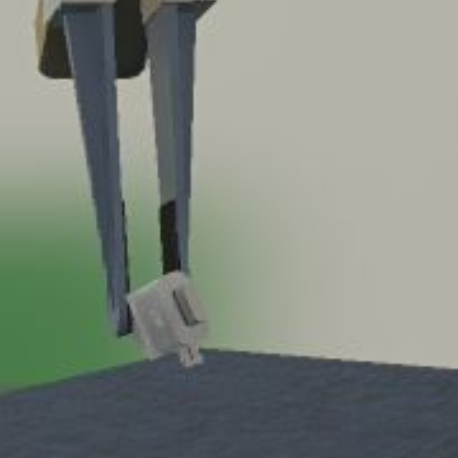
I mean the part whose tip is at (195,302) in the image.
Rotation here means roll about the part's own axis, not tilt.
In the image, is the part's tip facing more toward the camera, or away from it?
Toward
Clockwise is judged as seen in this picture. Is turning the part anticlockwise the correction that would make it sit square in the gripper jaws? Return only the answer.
No
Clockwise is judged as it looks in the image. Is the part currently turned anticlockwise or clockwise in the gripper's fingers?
Anticlockwise
